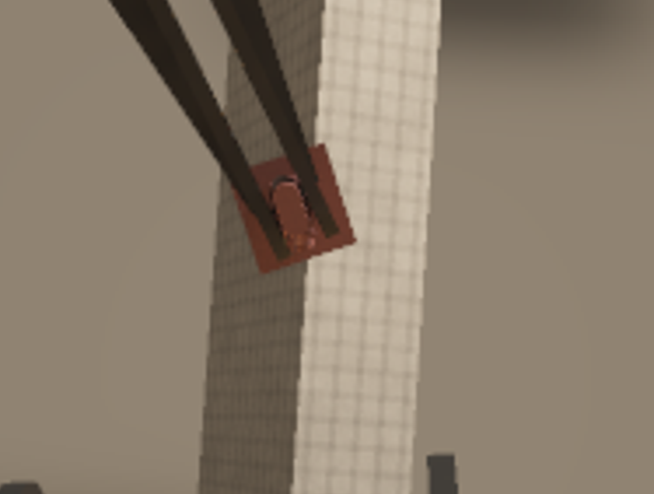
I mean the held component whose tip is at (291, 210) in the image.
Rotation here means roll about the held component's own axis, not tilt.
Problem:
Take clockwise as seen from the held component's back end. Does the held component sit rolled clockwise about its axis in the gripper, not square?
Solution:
No
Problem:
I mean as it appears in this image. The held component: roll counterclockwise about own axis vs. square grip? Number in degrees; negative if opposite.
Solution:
-8
